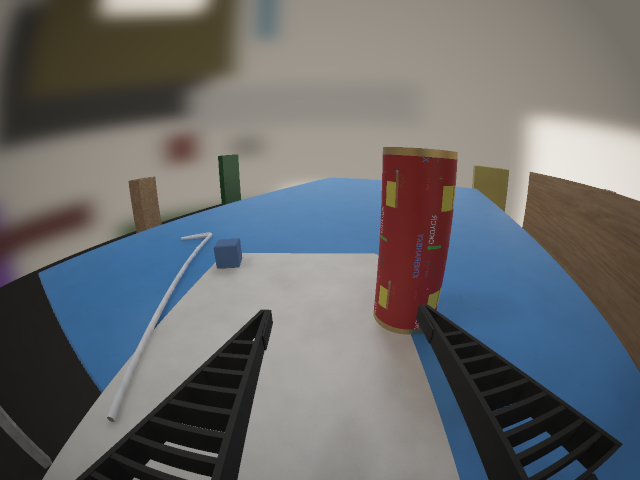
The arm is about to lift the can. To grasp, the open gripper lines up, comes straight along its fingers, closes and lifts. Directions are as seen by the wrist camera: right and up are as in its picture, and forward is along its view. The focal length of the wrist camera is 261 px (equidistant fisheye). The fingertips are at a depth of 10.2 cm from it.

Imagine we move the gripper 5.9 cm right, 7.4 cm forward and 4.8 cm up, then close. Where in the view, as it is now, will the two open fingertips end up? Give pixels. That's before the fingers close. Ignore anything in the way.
[378, 215] and [455, 216]

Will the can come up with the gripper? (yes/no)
yes
